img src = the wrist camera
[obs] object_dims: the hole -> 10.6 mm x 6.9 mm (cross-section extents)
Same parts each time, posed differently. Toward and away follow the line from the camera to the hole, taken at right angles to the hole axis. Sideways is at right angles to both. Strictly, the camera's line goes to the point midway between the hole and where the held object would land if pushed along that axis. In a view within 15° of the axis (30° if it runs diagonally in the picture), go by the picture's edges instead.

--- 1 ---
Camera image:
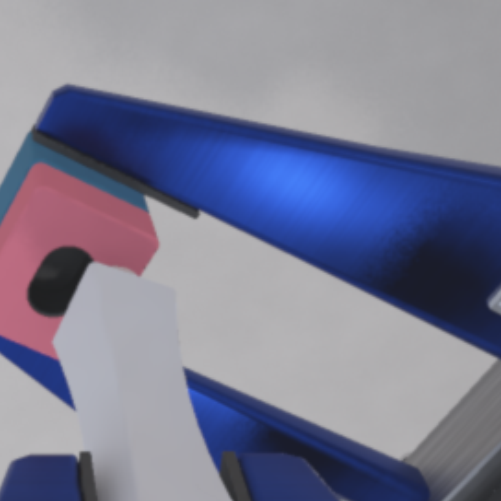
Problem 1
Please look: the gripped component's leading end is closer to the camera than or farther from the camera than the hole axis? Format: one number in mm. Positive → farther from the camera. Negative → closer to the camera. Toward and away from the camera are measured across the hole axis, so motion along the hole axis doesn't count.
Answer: +2.1

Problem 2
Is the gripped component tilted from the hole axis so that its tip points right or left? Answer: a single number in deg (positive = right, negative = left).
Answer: 0

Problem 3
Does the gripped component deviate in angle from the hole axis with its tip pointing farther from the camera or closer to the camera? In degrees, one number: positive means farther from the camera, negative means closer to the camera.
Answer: 0

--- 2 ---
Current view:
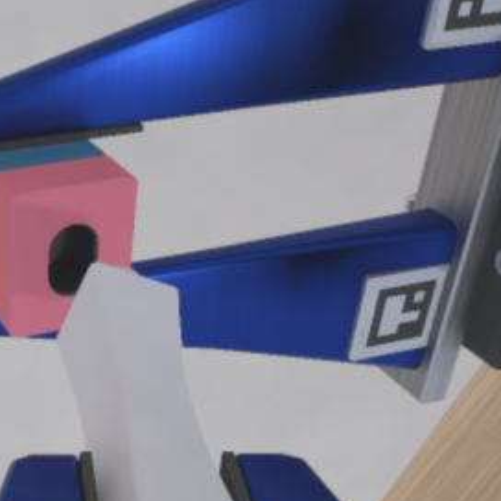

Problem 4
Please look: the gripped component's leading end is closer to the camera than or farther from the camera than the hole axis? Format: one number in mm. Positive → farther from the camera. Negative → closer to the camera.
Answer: +1.9

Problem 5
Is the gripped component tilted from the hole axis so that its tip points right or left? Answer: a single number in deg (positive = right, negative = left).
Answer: +15

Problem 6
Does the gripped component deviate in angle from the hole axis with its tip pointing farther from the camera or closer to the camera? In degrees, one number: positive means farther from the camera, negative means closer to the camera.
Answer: +14

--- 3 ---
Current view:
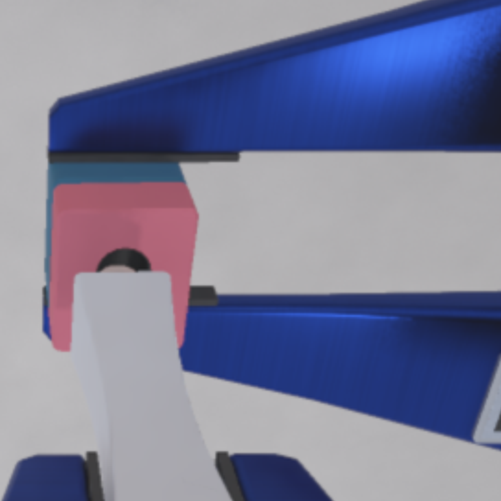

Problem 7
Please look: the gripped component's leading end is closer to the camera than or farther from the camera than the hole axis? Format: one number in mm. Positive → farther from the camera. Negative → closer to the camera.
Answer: -1.0

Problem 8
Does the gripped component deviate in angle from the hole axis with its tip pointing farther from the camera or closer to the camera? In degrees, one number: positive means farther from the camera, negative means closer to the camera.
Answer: +2

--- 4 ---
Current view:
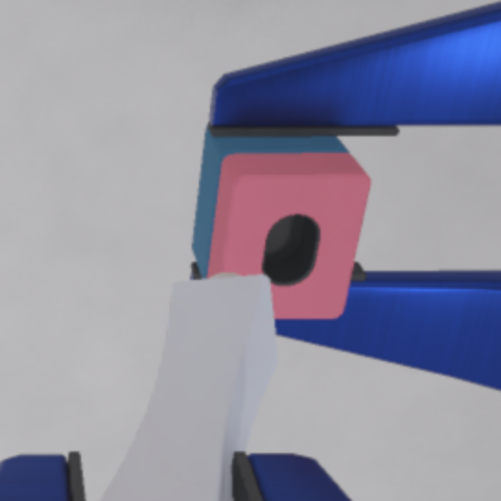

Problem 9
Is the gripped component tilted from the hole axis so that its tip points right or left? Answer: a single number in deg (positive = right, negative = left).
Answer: +15

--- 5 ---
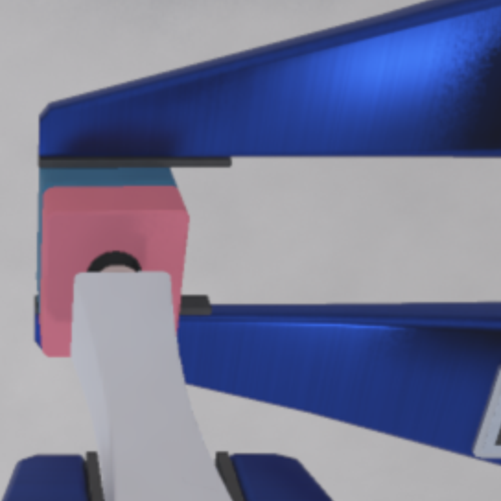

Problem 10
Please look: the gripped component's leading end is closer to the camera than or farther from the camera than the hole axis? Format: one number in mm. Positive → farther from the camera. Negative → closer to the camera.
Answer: 0.0

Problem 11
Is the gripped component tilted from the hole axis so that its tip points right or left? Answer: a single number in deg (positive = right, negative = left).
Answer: 0

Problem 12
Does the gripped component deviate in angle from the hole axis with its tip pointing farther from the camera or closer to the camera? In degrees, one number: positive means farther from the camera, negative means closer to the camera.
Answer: 0

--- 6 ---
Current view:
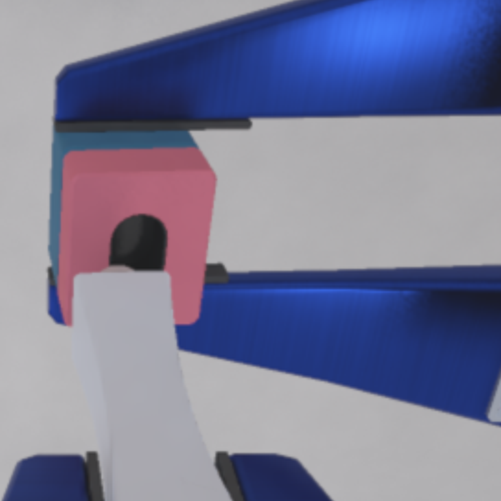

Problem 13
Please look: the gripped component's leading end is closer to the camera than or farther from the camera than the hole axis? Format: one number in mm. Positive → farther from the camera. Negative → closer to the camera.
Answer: +4.0

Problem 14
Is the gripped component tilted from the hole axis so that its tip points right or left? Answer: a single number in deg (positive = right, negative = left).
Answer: +3

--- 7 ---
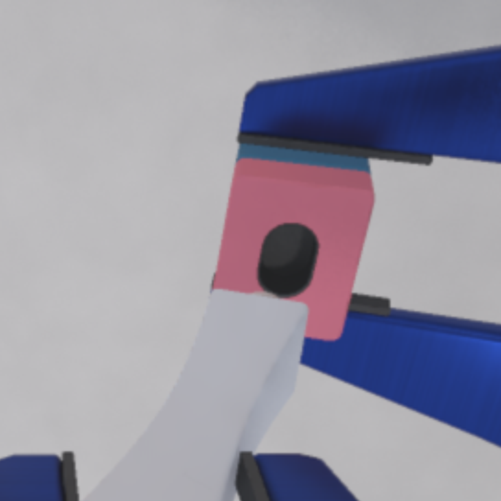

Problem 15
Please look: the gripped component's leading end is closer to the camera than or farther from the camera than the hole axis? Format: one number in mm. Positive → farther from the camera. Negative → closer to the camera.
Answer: +3.9

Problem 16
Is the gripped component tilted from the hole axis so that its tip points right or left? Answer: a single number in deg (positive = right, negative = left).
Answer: +9

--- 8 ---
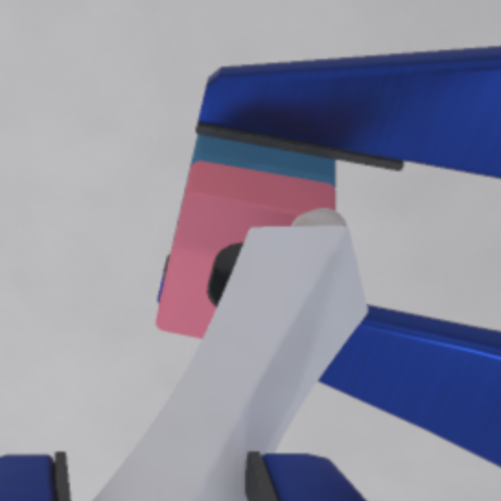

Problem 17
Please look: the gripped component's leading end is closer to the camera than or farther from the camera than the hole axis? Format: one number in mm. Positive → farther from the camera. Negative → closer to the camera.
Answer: -7.8

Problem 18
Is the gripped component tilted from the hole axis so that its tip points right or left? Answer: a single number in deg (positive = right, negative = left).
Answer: +18

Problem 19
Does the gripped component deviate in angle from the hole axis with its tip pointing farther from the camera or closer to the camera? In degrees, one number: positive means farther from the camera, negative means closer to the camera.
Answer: -8
